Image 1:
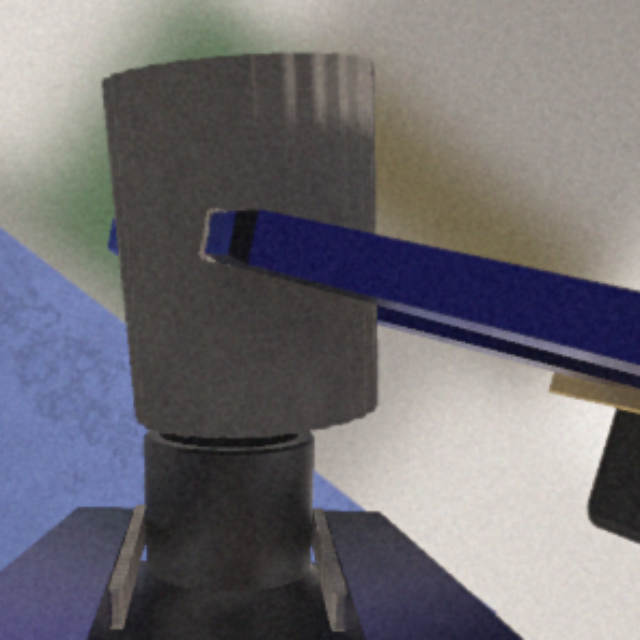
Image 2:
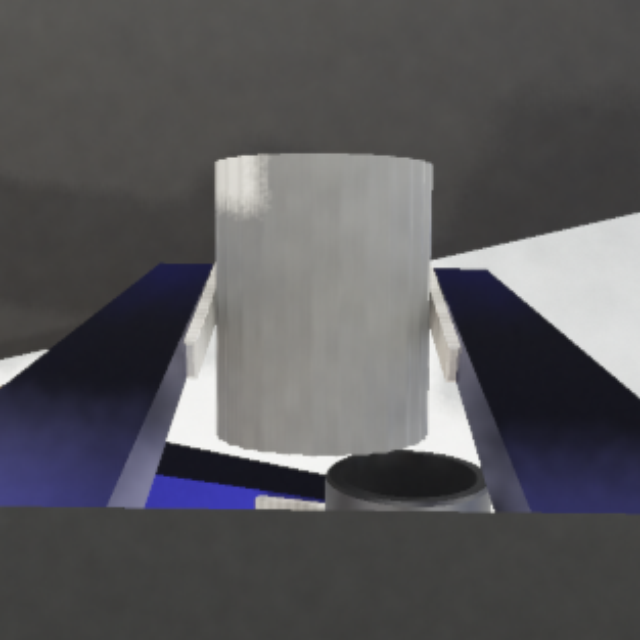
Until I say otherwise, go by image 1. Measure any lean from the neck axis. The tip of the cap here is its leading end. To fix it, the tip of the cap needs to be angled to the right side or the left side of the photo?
It needs to be angled to the left side.

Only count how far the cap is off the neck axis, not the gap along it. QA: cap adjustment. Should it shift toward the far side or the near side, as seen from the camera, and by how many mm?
Far side, 10.0 mm

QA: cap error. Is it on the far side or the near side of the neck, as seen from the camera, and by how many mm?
Near side, 10.0 mm

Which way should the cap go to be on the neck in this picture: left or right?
left

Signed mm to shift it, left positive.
2.9 mm

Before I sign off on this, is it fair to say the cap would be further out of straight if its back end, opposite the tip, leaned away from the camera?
No

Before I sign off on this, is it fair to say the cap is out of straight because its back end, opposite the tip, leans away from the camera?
No

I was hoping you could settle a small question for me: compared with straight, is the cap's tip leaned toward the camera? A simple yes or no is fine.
No
